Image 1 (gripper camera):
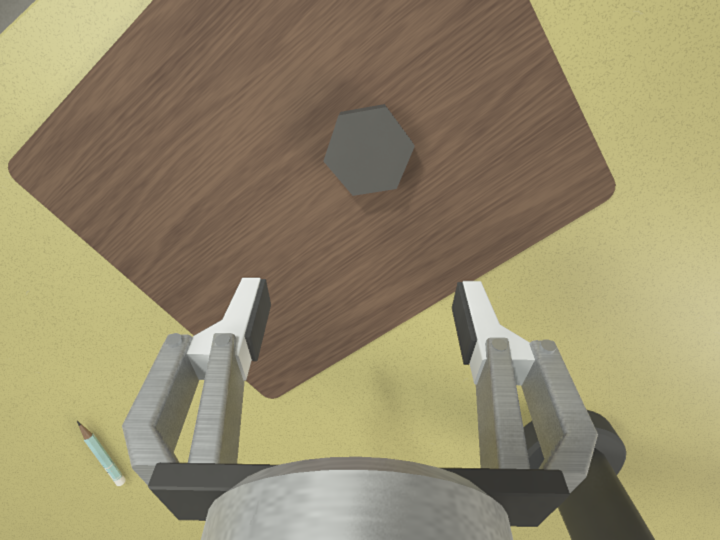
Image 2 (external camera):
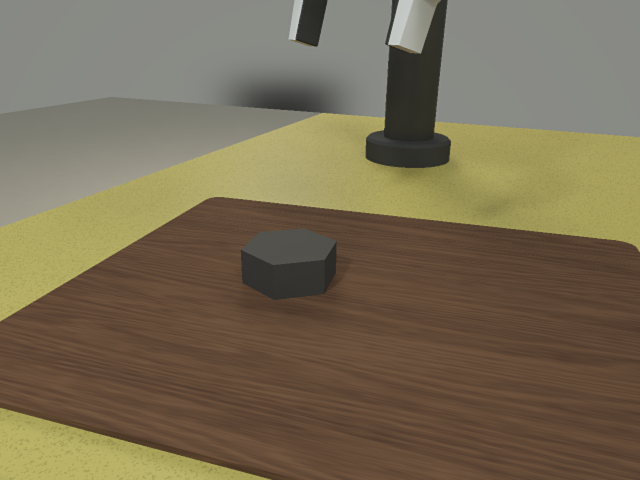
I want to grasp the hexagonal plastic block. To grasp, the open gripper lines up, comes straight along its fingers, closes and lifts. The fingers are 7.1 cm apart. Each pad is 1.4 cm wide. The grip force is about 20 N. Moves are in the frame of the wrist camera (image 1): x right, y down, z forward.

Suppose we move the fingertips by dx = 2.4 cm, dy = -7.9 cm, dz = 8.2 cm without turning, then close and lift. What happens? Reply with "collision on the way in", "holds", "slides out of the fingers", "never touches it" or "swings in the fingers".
collision on the way in

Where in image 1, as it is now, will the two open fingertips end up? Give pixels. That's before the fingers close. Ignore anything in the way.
[340, 150] and [461, 152]

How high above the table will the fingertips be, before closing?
1.1 cm

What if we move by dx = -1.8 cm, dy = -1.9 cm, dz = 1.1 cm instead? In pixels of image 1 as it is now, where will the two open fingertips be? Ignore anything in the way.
[232, 244] and [404, 247]

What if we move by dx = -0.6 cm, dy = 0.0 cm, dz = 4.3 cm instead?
[277, 286] and [421, 289]

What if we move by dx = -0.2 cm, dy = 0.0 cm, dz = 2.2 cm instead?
[275, 288] and [437, 291]

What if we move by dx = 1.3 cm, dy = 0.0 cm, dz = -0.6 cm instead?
[300, 292] and [493, 295]
